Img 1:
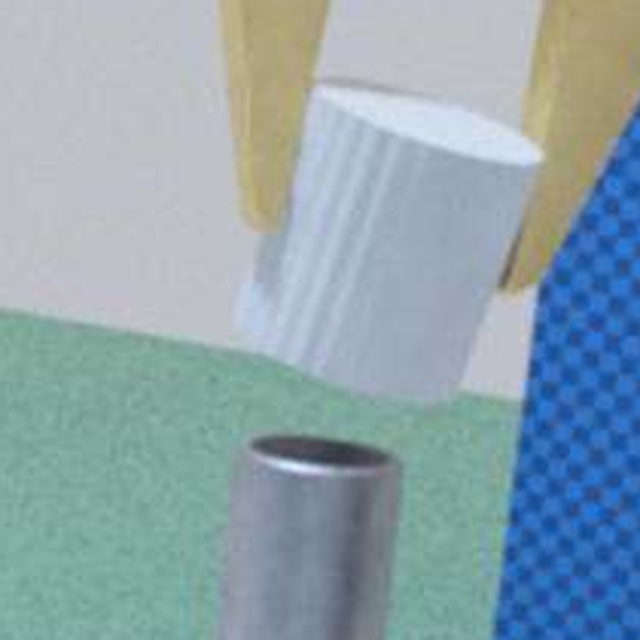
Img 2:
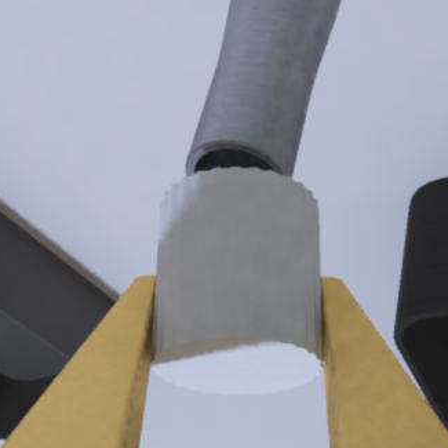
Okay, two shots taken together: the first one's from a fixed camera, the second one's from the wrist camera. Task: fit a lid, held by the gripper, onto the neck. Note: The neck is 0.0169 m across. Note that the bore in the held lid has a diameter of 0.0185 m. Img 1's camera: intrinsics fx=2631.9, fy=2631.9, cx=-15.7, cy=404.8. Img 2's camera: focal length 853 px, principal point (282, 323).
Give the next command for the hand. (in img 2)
Tilt the lid's back end 12 degrees left and 8 degrees closer to the camera, pivoting on its leading end. Move the lid 1.6 mm left and 4.5 mm farther from the camera. Then guide it straight on.
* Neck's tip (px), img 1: (320, 451)
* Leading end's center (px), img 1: (344, 352)
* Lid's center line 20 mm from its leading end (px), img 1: (411, 165)
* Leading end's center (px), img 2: (239, 210)
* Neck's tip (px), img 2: (236, 180)
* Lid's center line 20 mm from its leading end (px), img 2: (237, 335)
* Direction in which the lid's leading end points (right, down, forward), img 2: [0.00, -0.92, 0.39]
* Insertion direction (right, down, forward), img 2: [0.17, -0.83, 0.53]
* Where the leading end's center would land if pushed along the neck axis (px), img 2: (251, 164)
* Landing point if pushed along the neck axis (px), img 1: (334, 444)
